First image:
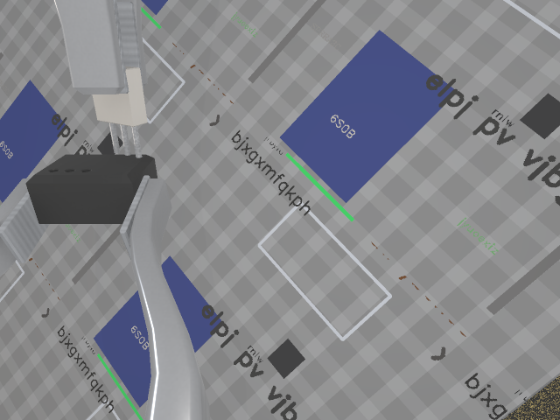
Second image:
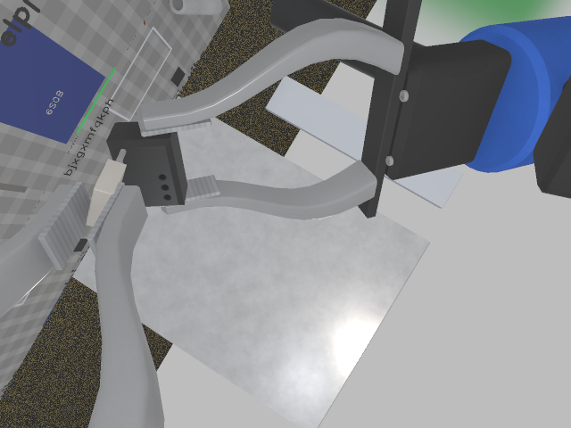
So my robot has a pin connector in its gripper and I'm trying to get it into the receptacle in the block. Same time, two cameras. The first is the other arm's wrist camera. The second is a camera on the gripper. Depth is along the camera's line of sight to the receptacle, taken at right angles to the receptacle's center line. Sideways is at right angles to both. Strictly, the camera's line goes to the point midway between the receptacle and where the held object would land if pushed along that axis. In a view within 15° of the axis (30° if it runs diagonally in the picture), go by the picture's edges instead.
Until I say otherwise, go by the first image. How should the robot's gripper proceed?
Twist the pin connector 26° counterclockwise, as seen from its rear end. Shift the pin connector 18.1 mm left and 6.3 mm toward the camera. Then guide it straight in.
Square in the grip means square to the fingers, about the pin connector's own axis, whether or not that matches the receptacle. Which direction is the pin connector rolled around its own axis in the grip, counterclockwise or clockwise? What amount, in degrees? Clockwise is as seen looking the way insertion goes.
26° clockwise
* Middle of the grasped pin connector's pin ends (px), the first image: (128, 154)
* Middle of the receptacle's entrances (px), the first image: (69, 170)
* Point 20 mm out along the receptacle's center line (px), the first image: (52, 105)
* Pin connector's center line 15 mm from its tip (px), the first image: (120, 110)
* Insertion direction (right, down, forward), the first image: [0.00, 0.89, 0.46]
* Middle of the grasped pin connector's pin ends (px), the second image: (120, 161)
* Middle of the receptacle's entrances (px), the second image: (164, 187)
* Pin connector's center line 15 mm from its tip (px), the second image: (110, 185)
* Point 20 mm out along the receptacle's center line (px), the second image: (157, 221)
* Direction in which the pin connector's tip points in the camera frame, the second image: [-0.08, -0.65, 0.76]
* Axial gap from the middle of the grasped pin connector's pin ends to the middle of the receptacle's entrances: 0.5 mm
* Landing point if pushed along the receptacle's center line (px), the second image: (120, 161)
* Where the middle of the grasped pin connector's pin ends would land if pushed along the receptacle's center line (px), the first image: (128, 156)
